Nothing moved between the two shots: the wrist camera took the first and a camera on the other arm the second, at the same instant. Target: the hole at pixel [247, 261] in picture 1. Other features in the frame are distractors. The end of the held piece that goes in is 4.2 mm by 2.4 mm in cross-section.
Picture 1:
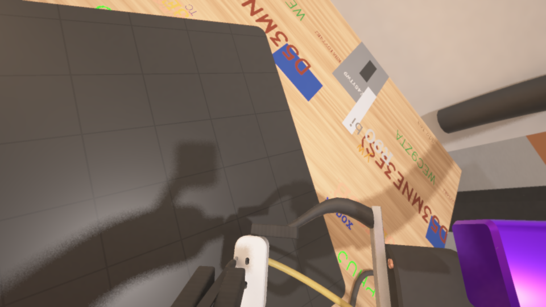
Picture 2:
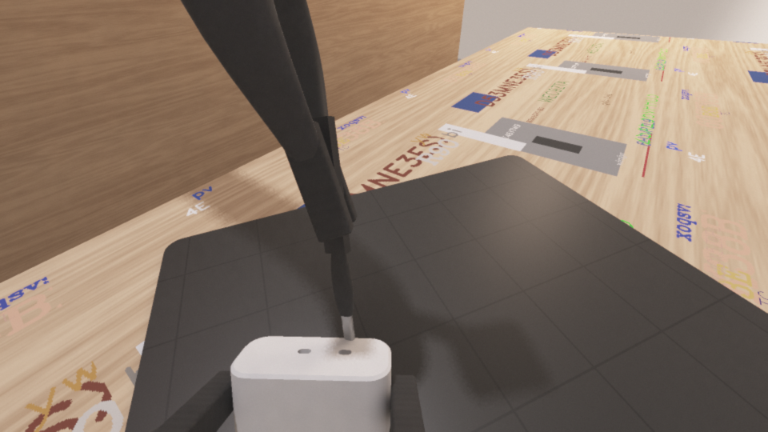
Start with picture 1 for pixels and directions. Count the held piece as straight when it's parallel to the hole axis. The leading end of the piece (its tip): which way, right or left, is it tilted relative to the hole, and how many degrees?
Left, 3°
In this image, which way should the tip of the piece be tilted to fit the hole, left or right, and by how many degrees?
Right, 3 degrees
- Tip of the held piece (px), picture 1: [235, 259]
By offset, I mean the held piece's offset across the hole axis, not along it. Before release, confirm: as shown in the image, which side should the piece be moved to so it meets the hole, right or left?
Right
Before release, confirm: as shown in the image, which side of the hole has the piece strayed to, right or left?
Left
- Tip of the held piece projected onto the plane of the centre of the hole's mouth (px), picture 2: [349, 339]
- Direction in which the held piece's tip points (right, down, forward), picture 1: [0.01, 0.23, 0.97]
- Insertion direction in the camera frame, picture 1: [0.07, 0.33, 0.94]
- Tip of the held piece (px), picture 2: [349, 338]
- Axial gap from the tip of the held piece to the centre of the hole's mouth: 0.3 mm
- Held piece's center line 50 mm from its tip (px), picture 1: [216, 288]
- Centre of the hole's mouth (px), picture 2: [345, 352]
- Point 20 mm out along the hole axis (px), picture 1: [241, 266]
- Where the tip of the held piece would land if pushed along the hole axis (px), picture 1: [235, 259]
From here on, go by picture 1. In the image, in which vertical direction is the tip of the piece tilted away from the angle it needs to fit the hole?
Up
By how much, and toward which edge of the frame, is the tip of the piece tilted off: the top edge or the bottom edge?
6° toward the top edge
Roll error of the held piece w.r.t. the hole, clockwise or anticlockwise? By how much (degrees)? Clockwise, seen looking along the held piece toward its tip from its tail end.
Can't tell exactly from this view: probably between 34° clockwise and 3° clockwise. A closer look or another angle would help.
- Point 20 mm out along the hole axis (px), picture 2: [344, 295]
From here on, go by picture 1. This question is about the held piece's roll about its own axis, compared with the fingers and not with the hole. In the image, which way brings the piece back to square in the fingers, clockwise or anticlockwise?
anticlockwise
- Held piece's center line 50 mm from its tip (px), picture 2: [331, 202]
